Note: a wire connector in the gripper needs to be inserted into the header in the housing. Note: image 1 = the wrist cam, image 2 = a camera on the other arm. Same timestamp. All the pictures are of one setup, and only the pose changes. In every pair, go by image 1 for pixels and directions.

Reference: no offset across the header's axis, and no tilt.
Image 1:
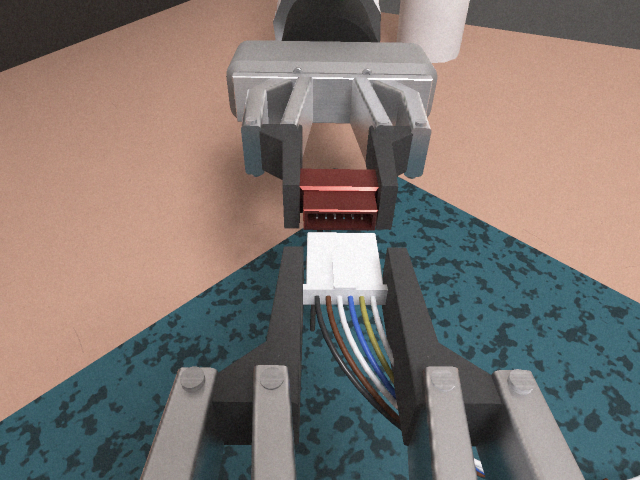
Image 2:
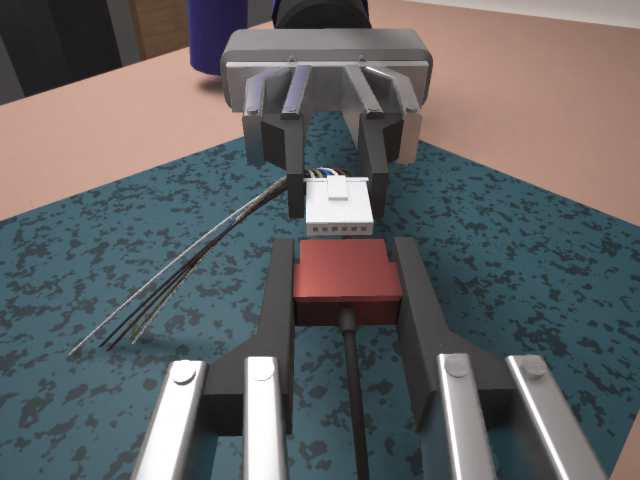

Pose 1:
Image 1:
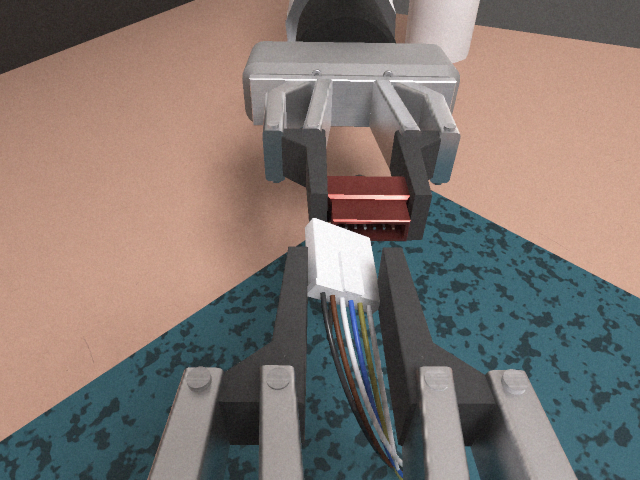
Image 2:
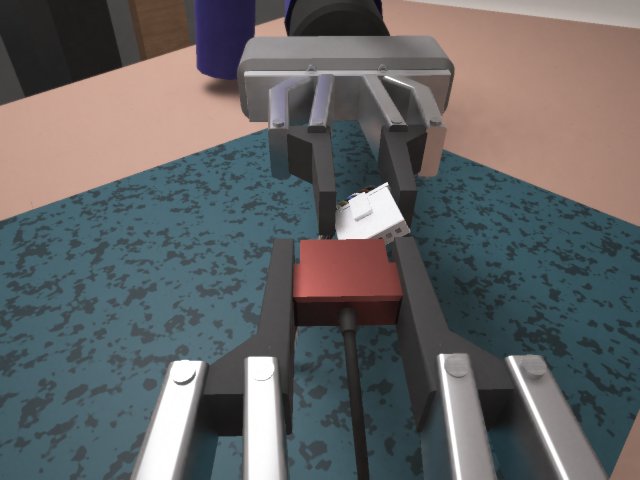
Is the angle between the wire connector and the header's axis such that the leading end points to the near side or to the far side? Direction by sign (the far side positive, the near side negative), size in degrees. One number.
-10
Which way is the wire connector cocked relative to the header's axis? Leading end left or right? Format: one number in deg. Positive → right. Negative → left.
-2
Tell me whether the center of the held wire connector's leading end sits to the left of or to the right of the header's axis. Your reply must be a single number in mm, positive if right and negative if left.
-10.1
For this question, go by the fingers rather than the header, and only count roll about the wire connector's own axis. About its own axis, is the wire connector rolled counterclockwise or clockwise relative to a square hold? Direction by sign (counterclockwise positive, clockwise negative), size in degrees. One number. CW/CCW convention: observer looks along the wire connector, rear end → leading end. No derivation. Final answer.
-30
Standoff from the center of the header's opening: 1.8 mm

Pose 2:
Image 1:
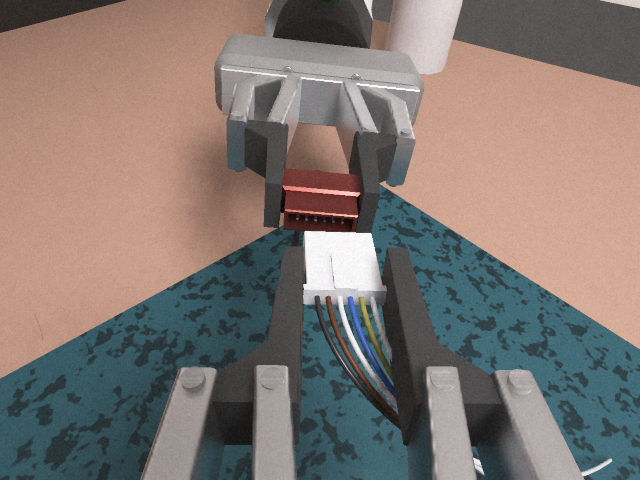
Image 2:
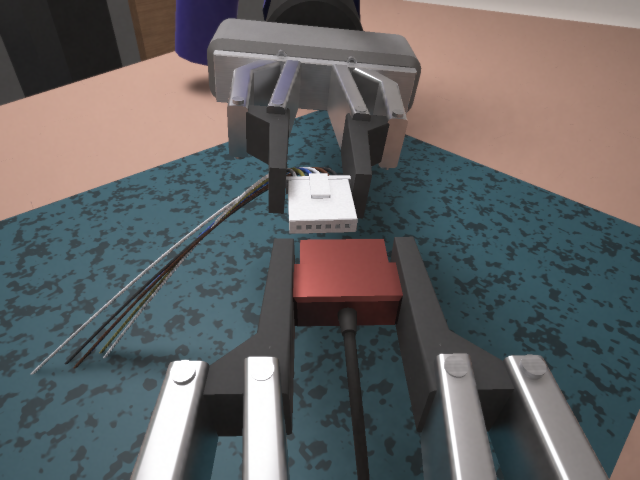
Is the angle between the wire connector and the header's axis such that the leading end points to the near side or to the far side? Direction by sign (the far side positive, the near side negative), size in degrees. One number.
-1
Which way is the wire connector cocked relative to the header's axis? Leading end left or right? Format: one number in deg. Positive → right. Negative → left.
-3
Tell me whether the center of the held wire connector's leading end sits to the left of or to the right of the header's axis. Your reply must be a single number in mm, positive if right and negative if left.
5.3
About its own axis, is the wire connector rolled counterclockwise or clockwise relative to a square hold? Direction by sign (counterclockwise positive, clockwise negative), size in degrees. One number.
-4
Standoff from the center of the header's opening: 8.6 mm

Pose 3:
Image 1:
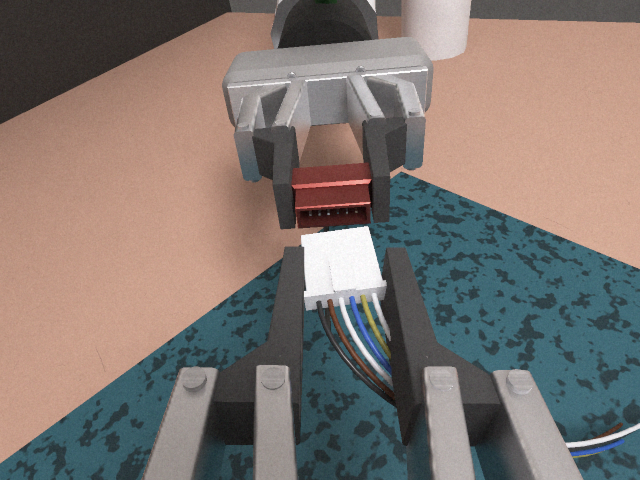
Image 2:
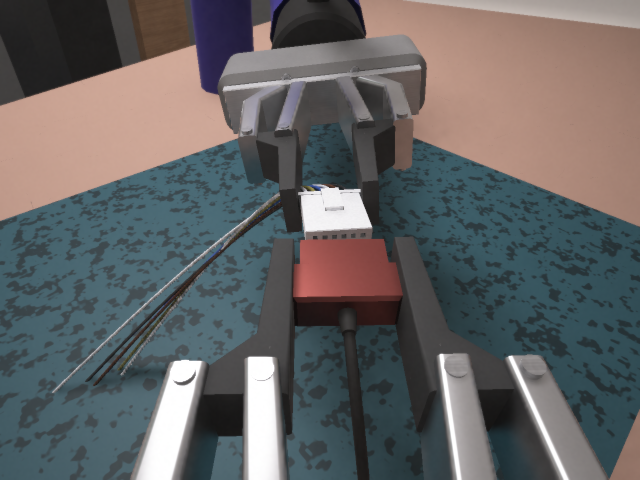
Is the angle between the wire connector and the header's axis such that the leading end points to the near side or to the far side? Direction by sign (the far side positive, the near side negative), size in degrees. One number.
-6
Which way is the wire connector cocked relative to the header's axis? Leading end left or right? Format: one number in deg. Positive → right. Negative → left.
-5
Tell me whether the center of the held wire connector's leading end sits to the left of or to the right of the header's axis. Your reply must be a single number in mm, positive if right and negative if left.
0.2
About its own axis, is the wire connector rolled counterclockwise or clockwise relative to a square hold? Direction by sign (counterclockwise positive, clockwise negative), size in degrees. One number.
6
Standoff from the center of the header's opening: 7.9 mm

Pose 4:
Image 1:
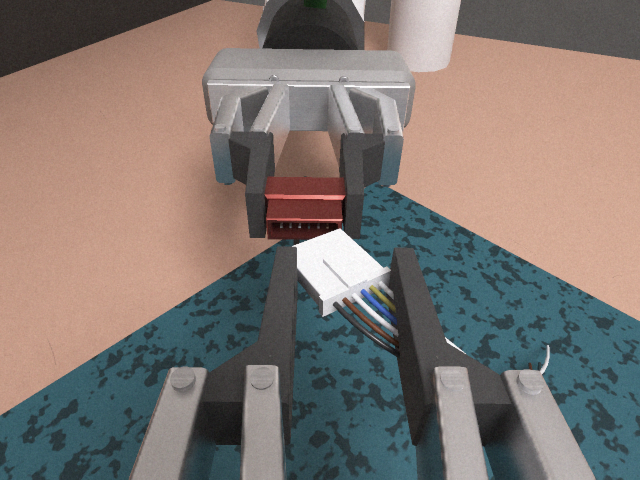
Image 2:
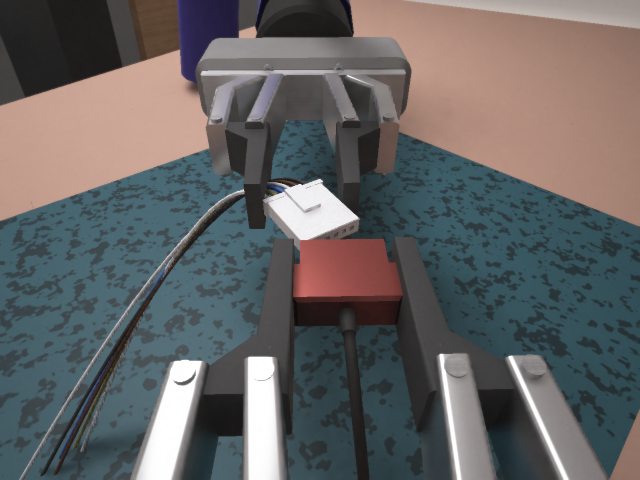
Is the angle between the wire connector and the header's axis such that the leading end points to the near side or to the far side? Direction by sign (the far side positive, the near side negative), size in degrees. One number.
2
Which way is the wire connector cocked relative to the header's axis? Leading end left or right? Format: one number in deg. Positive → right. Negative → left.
-32
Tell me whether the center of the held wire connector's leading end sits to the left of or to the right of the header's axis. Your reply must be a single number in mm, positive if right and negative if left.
2.5
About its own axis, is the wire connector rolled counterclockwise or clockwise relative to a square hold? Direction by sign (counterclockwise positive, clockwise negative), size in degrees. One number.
0
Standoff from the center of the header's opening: 6.5 mm

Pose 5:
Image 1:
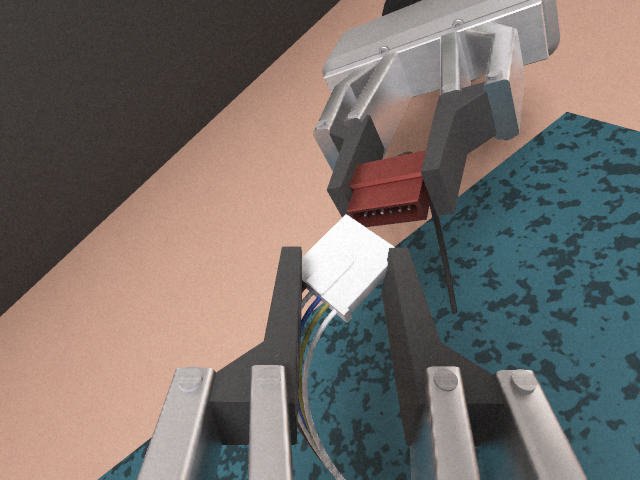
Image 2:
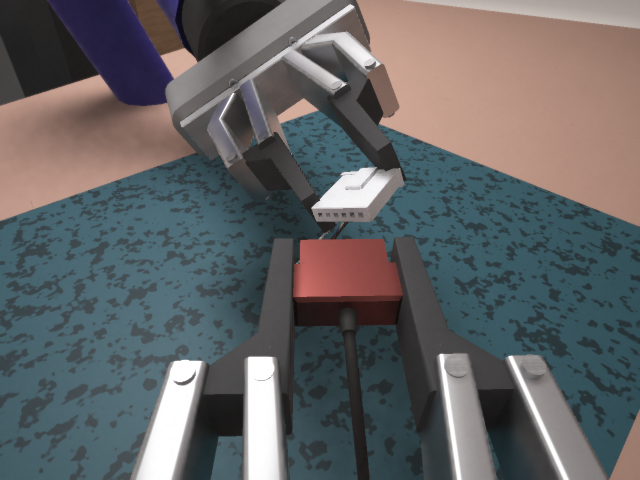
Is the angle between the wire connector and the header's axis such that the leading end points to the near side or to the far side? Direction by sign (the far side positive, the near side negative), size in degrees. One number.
-18
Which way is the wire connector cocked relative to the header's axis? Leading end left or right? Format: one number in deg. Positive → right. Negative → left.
26
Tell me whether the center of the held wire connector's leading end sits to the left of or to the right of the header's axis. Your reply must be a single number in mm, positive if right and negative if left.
-1.9
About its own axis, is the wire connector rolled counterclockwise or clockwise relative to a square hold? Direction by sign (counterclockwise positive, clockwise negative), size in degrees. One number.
17
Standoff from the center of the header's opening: 12.1 mm
